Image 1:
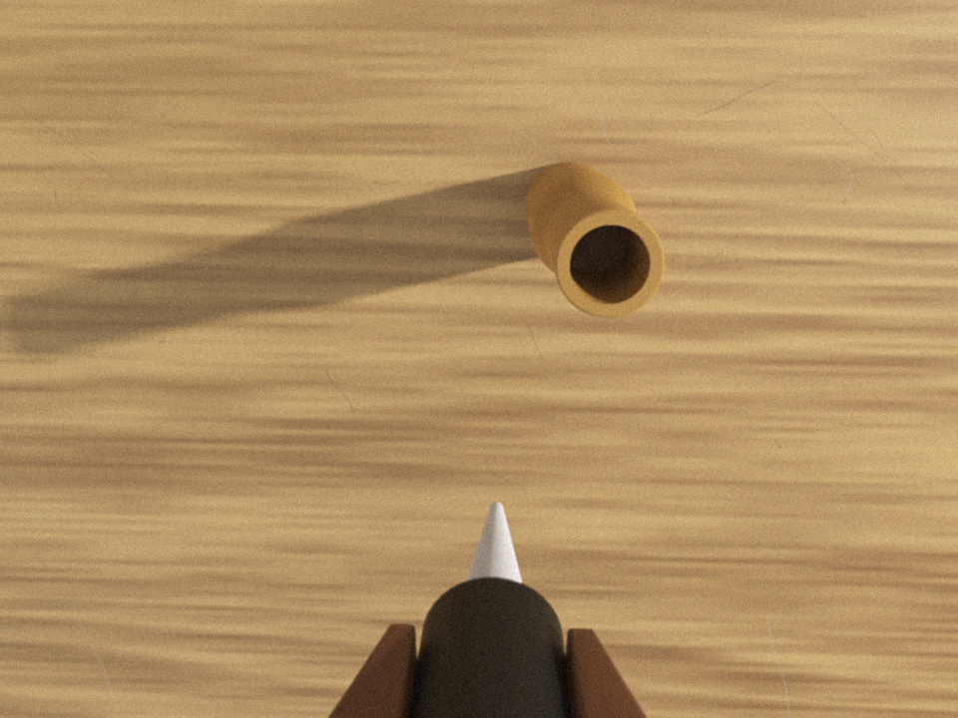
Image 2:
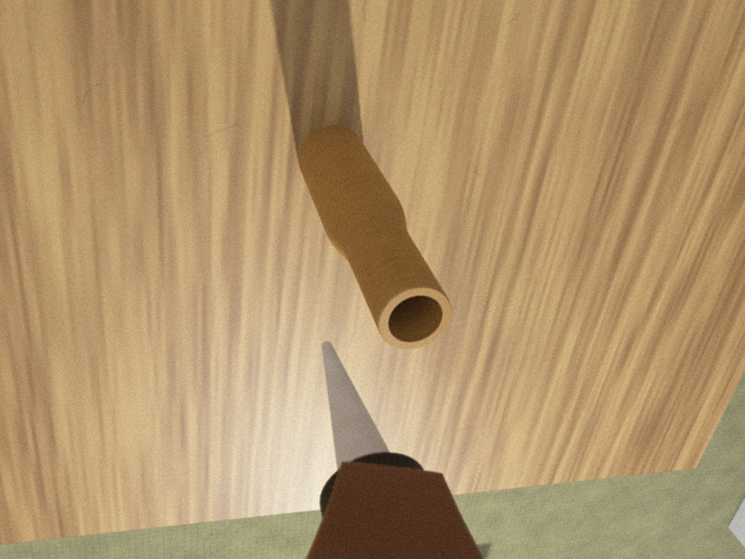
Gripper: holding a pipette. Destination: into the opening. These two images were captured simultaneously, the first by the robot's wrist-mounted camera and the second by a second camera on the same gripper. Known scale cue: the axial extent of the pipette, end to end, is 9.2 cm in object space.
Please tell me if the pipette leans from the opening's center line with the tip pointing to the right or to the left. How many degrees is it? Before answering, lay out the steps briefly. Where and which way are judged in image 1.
Tip at (496, 507)
50 mm back along its center line: (490, 694)
If it were straight, that would be at (492, 693)
The difference has a component of 2.3 px to the left
At about 8.91 px/mm, that's 2.3 / 8.91 = 0.3 mm
Its back end leans asin(0.3 / 50) = 0° that way
=> 0 deg

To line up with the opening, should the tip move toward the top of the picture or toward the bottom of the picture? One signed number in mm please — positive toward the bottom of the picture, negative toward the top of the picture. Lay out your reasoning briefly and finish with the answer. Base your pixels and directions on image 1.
Tip at (496, 507), opening at (609, 264)
Gap along the axis ≈ 37.9 mm
Pushed straight in, it lands at (498, 430)
Its miss has a component of 166.7 px toward the bottom of the picture
Scale that way ≈ 4.84 px/mm
Offset = 166.7 / 4.84 = 34.4 mm
=> -34.4
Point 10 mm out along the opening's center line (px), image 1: (615, 273)
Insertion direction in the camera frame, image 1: [0.04, -0.26, 0.97]
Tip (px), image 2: (326, 345)
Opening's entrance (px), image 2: (415, 319)
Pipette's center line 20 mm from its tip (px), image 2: (347, 411)
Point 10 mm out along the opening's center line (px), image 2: (426, 340)
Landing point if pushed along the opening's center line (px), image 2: (297, 253)

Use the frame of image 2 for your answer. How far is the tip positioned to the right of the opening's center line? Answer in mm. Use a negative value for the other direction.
-21.5

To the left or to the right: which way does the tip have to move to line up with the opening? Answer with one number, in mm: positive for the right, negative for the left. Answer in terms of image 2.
21.5
